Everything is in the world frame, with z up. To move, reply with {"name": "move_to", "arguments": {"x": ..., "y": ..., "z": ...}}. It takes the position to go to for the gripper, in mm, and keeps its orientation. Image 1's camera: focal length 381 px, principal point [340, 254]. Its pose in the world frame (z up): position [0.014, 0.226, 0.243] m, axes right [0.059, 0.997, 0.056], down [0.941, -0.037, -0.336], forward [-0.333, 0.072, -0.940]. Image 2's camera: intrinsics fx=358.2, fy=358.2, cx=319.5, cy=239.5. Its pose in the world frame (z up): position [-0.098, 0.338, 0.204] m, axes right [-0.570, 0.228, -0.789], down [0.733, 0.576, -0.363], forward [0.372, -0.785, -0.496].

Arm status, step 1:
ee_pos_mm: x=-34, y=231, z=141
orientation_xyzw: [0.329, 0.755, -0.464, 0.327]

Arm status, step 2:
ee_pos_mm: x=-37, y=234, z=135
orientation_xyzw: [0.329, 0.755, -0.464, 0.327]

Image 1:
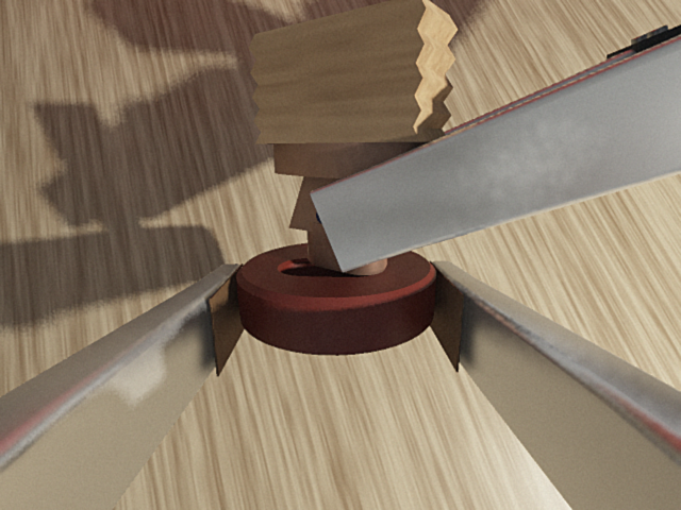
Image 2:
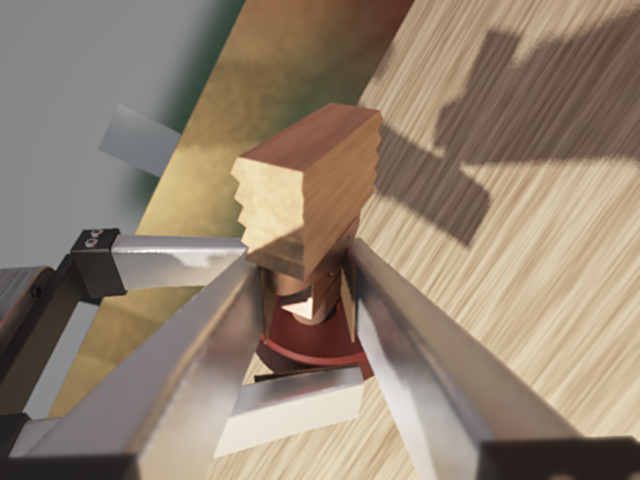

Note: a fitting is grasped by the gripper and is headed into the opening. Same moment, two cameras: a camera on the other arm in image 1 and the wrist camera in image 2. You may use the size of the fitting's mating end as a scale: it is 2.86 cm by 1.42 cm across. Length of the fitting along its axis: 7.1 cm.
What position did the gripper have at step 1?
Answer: x=-34, y=231, z=141
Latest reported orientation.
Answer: [0.329, 0.755, -0.464, 0.327]
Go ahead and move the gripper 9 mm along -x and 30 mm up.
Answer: {"name": "move_to", "arguments": {"x": -46, "y": 234, "z": 165}}
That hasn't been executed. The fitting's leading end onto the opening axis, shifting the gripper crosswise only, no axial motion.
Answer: {"name": "move_to", "arguments": {"x": -37, "y": 228, "z": 136}}
